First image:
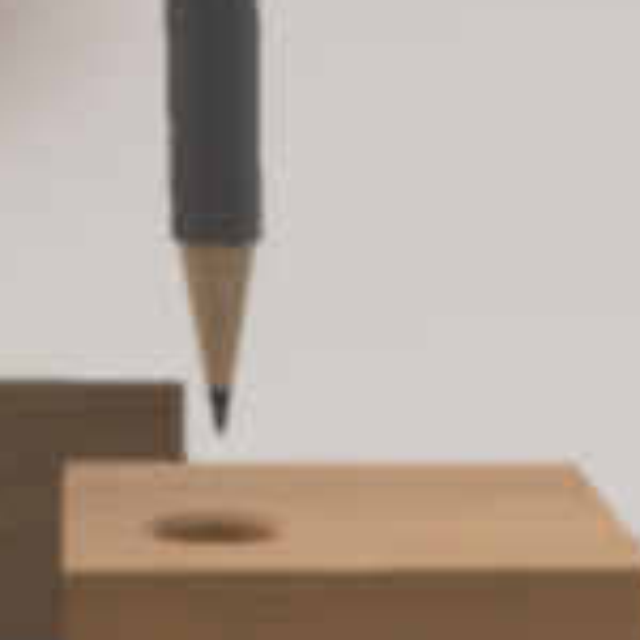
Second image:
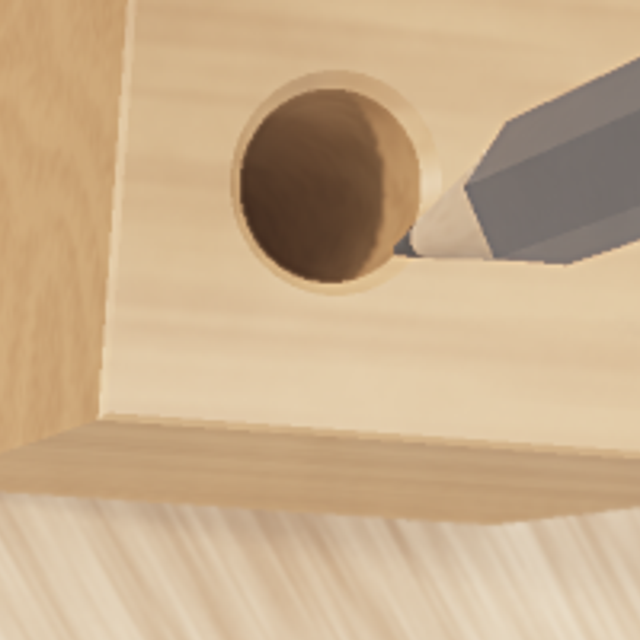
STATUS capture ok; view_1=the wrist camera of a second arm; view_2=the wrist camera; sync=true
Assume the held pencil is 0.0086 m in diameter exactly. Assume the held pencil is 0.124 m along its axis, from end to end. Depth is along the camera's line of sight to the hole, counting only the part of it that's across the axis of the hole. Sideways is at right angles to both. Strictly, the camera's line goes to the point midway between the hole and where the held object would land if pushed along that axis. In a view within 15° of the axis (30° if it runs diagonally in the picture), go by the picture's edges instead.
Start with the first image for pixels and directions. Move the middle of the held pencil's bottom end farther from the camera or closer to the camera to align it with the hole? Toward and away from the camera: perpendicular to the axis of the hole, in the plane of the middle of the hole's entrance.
farther
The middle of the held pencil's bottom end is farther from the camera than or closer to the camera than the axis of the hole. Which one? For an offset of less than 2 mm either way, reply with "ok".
closer
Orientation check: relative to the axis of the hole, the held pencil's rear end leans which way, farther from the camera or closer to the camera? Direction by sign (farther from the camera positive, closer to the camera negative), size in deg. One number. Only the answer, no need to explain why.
0
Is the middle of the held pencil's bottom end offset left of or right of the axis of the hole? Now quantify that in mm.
right, 0.6 mm
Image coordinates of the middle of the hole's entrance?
(216, 528)
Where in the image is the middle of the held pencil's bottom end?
(220, 433)
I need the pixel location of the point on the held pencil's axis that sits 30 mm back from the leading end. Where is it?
(214, 108)
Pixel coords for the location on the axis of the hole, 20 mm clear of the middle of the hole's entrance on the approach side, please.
(212, 325)
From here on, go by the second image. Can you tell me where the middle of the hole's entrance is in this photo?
(336, 183)
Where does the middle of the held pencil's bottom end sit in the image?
(399, 249)
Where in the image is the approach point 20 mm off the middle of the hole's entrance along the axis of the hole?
(470, 115)
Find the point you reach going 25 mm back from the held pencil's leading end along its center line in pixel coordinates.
(599, 168)
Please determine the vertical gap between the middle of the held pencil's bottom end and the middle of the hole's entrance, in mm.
10.6 mm
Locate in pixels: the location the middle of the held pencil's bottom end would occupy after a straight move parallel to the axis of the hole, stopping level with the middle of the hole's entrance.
(333, 276)
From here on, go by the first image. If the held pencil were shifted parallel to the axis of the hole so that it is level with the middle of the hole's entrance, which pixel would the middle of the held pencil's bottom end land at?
(222, 541)
